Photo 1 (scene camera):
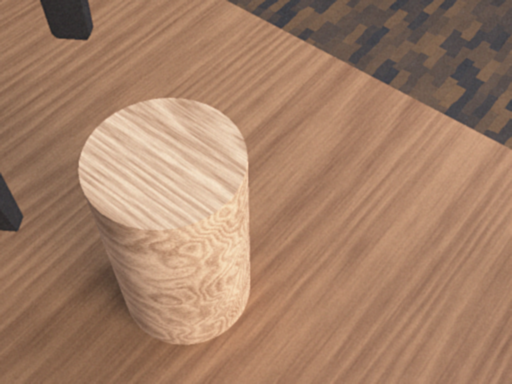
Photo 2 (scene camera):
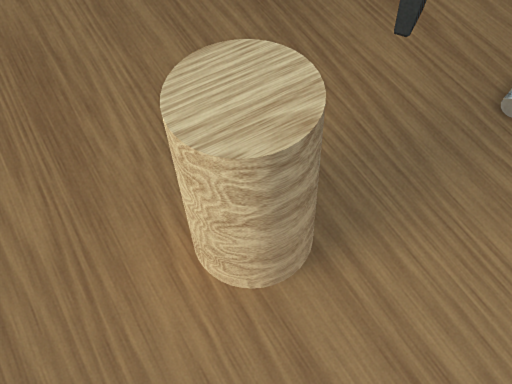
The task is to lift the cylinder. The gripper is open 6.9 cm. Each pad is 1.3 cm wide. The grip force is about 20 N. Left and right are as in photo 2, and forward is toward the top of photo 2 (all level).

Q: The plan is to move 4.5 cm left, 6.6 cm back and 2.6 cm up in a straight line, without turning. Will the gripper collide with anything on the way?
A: No
